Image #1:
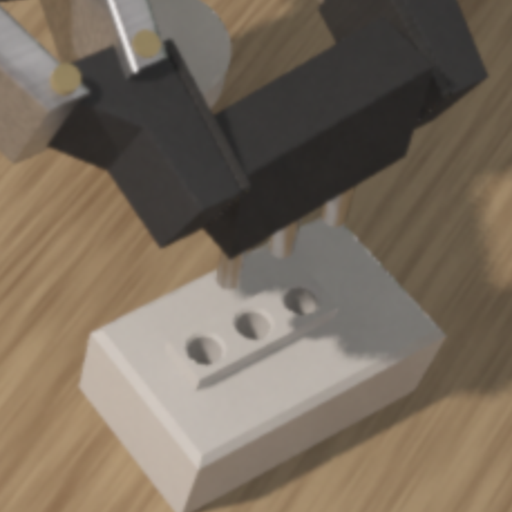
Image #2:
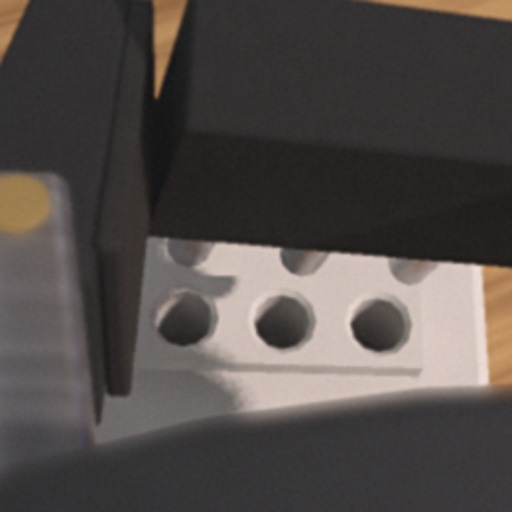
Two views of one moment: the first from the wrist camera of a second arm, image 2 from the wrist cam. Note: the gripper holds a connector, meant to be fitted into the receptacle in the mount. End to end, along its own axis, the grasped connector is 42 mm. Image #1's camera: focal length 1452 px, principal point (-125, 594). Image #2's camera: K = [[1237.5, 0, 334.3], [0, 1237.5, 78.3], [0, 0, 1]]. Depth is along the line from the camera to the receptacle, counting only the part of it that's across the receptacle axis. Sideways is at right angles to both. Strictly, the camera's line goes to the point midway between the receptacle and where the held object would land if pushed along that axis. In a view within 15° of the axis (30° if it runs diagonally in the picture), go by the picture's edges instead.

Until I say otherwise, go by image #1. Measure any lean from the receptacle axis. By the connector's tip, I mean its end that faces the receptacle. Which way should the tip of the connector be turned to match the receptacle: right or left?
Left
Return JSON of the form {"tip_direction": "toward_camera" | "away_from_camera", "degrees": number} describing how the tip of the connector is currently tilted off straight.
{"tip_direction": "away_from_camera", "degrees": 6.0}
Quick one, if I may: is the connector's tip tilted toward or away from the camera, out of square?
Away
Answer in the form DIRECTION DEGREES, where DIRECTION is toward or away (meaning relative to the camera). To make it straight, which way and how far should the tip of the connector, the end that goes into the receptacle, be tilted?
toward 6.0
